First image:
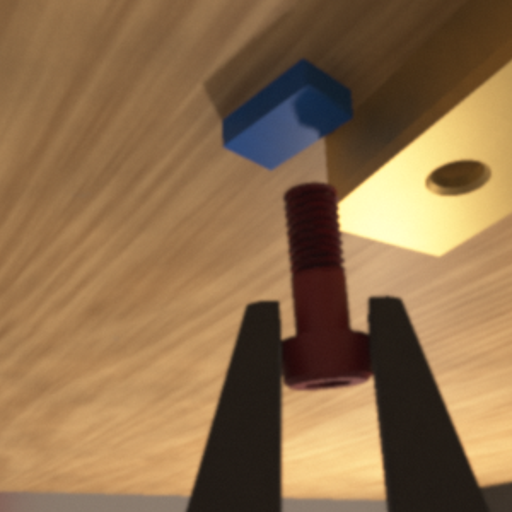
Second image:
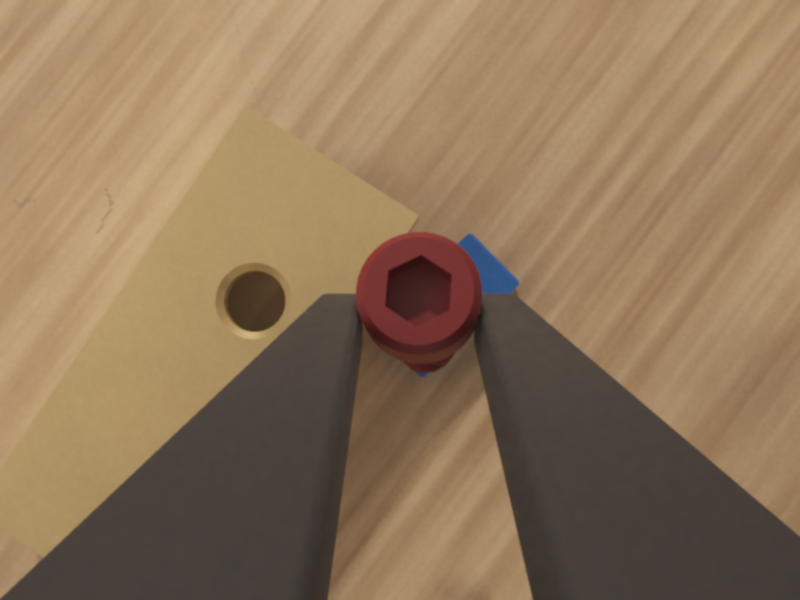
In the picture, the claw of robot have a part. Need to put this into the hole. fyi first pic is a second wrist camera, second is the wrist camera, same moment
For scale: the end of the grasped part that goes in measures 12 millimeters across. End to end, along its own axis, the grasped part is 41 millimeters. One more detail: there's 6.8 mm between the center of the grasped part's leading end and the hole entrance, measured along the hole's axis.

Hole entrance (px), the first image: (457, 178)
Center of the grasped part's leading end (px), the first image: (310, 193)
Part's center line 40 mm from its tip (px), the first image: (327, 377)
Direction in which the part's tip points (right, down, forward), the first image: [-0.09, -0.99, 0.14]
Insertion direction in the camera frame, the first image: [-0.06, -0.96, 0.28]
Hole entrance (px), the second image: (253, 300)
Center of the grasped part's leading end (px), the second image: (425, 342)
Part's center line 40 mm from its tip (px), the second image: (418, 292)
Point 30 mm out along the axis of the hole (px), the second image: (220, 284)
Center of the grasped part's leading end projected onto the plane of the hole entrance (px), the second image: (425, 343)
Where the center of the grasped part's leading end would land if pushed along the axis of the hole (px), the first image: (308, 165)
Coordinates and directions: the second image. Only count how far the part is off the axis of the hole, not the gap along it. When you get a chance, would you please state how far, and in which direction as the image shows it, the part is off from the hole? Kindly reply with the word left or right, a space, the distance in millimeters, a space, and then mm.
right 34.1 mm
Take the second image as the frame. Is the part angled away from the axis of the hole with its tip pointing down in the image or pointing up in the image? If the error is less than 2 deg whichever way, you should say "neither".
Down
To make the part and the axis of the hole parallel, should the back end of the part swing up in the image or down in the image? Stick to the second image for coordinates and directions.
Down
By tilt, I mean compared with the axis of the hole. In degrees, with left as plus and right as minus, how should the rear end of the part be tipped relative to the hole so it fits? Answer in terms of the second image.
-2°
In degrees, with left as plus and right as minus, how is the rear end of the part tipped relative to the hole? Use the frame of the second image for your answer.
+2°
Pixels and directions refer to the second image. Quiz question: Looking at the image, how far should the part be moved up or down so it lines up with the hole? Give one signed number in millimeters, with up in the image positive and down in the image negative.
+8.6 mm
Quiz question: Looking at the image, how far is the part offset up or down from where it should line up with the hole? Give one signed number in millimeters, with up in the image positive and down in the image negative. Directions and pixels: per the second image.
-8.6 mm
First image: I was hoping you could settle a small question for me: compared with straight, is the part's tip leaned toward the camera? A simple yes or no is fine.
Yes
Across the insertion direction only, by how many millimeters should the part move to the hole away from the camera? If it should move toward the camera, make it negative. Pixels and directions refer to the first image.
+13.3 mm
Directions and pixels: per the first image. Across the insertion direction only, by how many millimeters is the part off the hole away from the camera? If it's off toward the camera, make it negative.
-13.3 mm
